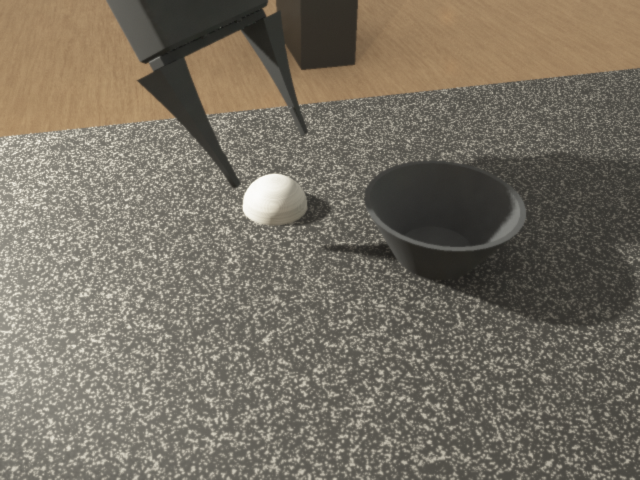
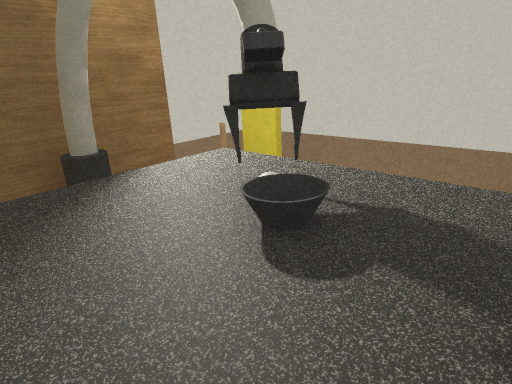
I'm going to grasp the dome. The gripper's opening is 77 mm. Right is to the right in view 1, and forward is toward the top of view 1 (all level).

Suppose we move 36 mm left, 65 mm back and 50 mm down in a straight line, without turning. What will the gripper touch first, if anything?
The dome
